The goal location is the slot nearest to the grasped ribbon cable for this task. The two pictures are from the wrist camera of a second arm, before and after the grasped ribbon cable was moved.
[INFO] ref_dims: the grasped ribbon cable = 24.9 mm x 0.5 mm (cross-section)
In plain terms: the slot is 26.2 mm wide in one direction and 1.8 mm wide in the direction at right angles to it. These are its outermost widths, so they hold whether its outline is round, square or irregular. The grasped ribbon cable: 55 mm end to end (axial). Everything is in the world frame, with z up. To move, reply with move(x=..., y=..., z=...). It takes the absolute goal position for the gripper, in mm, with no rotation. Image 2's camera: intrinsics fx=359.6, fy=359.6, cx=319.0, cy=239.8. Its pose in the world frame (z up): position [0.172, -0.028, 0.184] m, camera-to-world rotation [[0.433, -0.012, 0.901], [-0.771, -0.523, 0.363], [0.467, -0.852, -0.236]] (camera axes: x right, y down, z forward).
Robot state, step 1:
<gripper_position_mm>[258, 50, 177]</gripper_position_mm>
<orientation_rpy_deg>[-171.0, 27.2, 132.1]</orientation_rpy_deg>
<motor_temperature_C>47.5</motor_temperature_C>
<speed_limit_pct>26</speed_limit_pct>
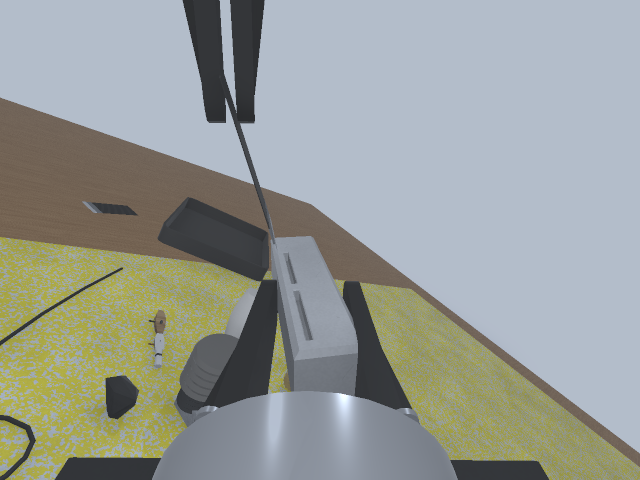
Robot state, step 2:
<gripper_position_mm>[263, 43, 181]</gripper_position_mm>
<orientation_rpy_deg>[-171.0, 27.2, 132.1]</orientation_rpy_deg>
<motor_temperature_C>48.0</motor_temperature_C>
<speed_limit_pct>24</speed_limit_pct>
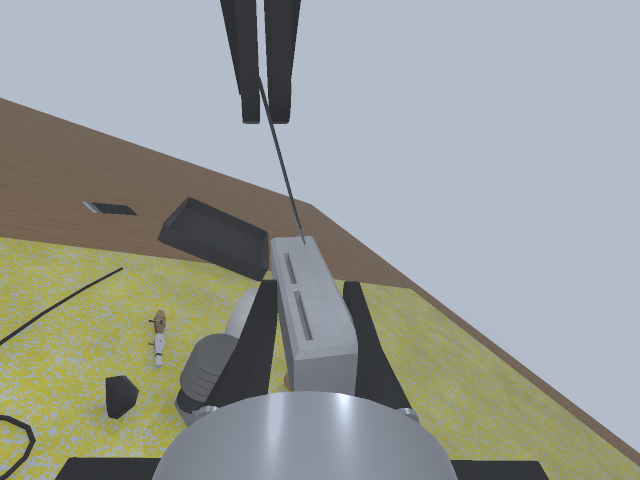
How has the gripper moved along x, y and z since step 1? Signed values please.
[5, -7, 4]
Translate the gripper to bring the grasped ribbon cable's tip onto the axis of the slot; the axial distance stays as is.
move(x=260, y=46, z=179)
